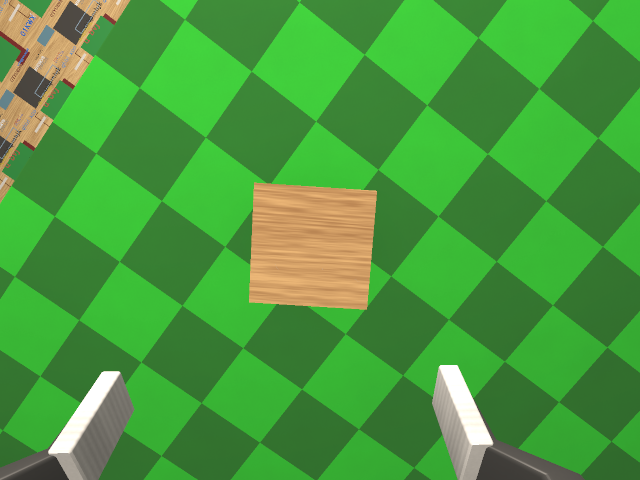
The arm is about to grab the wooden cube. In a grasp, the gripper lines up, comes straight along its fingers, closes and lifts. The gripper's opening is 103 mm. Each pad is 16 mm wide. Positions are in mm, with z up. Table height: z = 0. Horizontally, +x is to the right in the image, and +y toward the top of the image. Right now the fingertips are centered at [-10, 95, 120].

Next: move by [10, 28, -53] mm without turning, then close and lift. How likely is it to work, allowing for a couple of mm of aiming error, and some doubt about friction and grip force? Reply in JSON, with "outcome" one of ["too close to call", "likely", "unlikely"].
{"outcome": "unlikely"}
